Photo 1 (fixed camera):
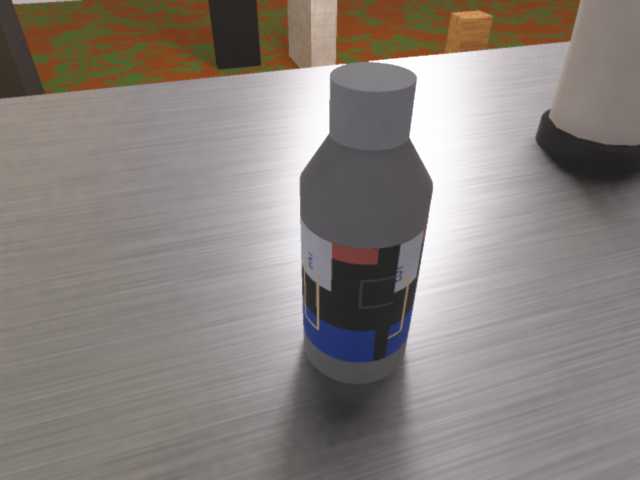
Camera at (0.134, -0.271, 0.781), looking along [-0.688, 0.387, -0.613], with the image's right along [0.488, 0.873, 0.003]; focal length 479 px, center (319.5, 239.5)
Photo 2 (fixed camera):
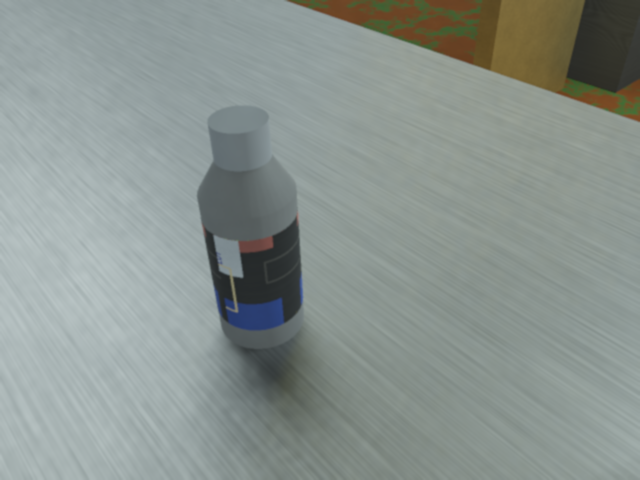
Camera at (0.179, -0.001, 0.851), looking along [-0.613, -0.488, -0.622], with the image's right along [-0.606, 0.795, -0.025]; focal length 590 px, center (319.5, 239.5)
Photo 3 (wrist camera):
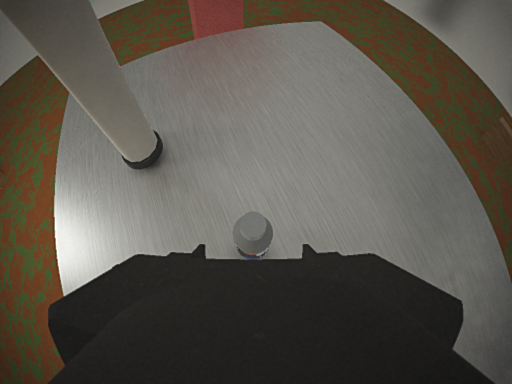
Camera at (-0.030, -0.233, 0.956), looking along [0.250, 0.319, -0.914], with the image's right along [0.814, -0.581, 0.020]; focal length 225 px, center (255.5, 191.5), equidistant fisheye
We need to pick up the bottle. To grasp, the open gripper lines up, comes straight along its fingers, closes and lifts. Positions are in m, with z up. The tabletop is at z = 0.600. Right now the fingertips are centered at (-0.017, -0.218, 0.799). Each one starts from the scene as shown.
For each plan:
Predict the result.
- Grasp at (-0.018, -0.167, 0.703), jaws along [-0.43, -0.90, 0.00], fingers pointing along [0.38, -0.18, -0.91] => The fingers miss it, and close on air.
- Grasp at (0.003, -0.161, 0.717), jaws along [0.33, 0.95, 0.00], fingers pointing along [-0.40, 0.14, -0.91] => It's held firmly, and lifts cleanly.
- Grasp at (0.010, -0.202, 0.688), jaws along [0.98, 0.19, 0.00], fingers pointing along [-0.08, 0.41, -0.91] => It slips out of the fingers as they lift.
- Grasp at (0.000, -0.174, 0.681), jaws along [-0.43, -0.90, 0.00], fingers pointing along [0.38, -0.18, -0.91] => It's held firmly, and lifts cleanly.
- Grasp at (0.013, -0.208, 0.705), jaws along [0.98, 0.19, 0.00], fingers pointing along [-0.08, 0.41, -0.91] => The fingers miss it, and close on air.
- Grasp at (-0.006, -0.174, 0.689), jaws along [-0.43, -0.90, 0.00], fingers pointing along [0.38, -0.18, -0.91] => It slips out of the fingers as they lift.
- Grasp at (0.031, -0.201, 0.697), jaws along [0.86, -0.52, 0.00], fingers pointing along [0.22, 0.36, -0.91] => A finger hits the bottle on the way in.
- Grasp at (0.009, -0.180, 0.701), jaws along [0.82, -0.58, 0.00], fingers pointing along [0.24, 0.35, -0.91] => It's held firmly, and lifts cleanly.
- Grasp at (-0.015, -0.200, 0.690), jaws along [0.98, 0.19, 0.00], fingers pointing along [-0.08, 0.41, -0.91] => A finger hits the bottle on the way in.
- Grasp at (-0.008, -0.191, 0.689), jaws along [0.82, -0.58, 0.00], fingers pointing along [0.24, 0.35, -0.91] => It slips out of the fingers as they lift.
